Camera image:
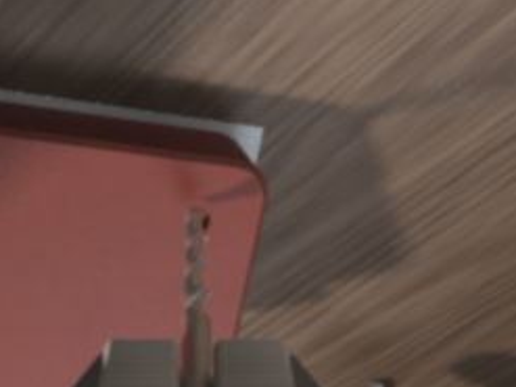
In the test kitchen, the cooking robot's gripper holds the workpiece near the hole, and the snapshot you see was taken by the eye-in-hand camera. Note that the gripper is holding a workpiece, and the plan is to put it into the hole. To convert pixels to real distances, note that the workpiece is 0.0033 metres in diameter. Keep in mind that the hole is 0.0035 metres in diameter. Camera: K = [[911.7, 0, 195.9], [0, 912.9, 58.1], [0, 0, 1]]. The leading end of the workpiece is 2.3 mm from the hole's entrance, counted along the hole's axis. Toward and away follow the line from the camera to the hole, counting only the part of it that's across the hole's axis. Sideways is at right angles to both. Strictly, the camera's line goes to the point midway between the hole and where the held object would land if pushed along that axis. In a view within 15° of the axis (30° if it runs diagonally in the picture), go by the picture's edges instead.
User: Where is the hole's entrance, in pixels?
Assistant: [199, 221]

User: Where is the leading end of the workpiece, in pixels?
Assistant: [196, 212]

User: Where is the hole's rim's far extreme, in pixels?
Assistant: [204, 230]

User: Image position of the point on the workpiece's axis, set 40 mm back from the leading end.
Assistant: [196, 365]

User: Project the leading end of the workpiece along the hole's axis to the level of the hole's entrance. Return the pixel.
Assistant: [193, 206]

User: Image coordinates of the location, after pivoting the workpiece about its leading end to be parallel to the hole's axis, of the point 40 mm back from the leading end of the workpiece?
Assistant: [272, 358]

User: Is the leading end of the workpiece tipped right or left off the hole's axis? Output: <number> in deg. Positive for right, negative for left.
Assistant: 10

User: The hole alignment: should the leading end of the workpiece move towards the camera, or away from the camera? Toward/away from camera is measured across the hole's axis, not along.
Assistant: Away

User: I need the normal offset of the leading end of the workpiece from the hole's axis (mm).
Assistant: 3 mm
